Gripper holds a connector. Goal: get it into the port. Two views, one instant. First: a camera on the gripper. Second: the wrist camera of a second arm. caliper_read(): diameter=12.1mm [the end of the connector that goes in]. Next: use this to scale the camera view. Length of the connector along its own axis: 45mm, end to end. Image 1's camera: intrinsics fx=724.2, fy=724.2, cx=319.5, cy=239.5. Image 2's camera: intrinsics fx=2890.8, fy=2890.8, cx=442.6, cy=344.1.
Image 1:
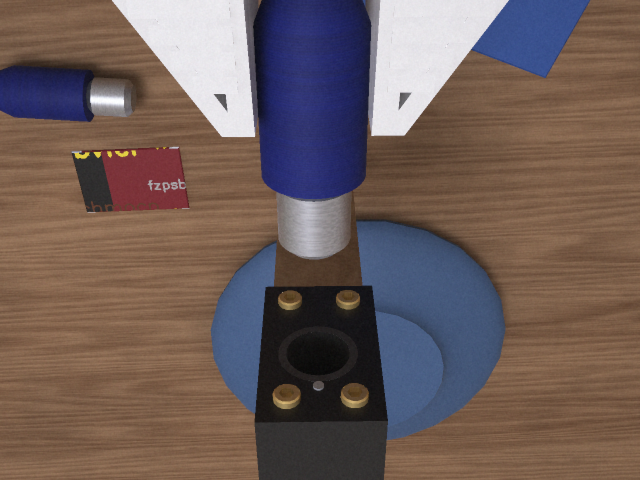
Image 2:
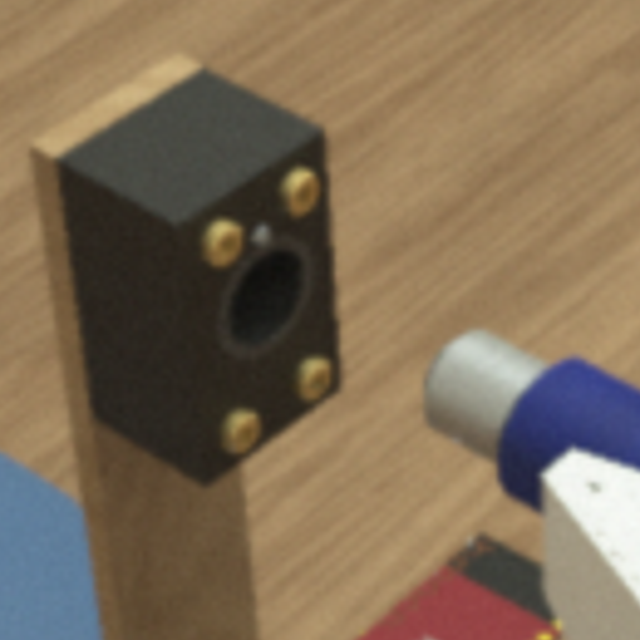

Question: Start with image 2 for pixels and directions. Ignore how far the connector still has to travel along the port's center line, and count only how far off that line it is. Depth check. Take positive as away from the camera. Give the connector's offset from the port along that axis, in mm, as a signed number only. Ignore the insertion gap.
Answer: -2.0
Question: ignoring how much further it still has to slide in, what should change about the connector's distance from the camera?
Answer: make it farther
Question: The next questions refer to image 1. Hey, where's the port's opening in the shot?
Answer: (318, 352)
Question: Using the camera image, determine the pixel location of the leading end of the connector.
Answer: (314, 244)
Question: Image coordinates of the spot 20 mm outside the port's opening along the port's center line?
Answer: (317, 269)
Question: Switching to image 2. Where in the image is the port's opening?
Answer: (266, 297)
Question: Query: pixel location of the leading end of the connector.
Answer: (448, 374)
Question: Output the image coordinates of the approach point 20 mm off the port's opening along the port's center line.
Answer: (396, 370)
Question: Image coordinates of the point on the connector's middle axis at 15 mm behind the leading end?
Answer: (554, 432)
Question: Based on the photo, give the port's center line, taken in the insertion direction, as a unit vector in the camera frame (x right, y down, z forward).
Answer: [-0.75, -0.41, 0.53]
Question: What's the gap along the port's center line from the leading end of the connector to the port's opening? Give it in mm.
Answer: 27.4 mm
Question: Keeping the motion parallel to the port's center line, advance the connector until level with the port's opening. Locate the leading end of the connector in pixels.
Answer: (267, 274)
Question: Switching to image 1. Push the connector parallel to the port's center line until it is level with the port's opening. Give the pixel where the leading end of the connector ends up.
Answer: (315, 363)
